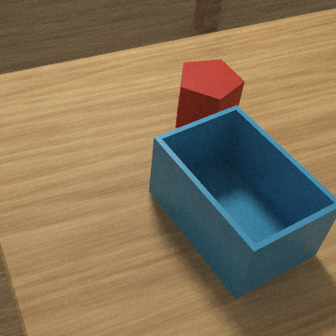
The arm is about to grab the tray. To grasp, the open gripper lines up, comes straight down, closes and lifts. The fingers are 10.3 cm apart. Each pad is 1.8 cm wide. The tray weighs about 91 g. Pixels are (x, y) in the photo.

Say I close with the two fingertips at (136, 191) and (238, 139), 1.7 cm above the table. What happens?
It's held firmly, and lifts cleanly.
